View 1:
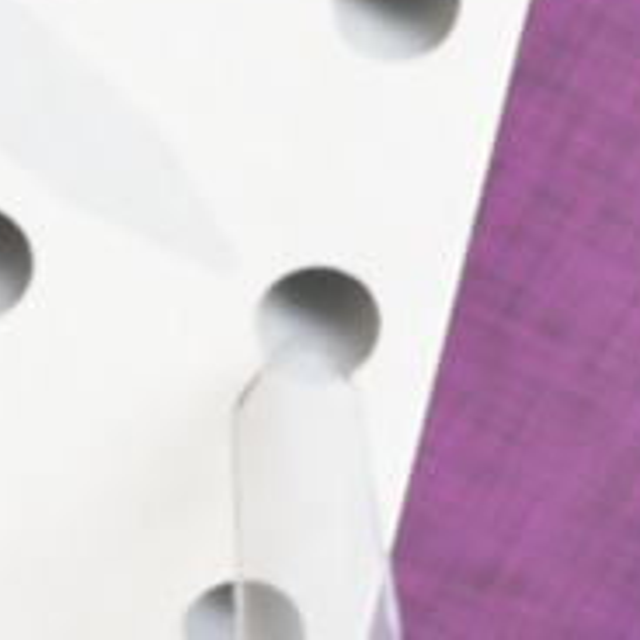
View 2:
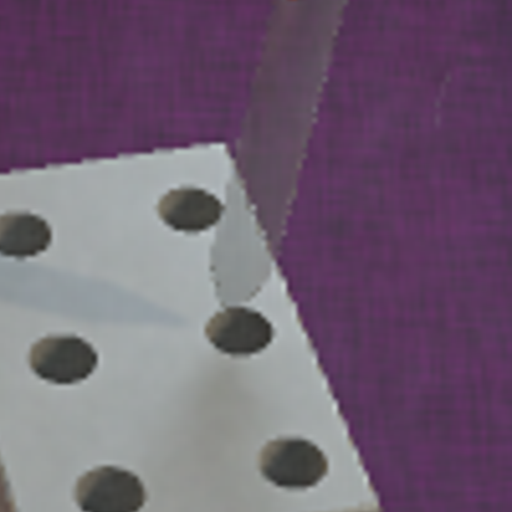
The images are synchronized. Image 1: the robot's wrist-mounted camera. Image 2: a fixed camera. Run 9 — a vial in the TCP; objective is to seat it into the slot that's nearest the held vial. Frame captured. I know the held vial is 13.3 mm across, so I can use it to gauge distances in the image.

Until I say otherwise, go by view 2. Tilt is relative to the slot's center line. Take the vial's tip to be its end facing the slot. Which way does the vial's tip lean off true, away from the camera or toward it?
Toward

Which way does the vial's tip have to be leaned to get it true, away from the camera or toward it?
Away

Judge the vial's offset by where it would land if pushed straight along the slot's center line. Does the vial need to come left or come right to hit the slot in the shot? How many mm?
Right, 2 mm

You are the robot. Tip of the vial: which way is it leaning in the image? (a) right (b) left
b

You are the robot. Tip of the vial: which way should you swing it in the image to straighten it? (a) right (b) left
a
